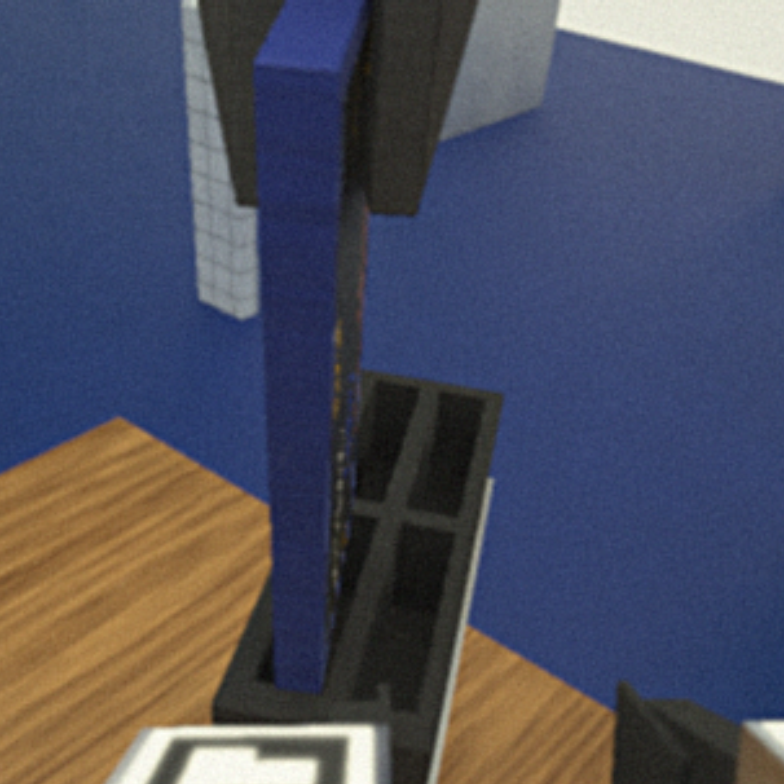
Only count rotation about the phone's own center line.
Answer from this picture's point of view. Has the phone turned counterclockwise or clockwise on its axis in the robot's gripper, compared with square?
clockwise
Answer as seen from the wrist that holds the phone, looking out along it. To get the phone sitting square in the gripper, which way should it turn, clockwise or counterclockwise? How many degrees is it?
9° counterclockwise
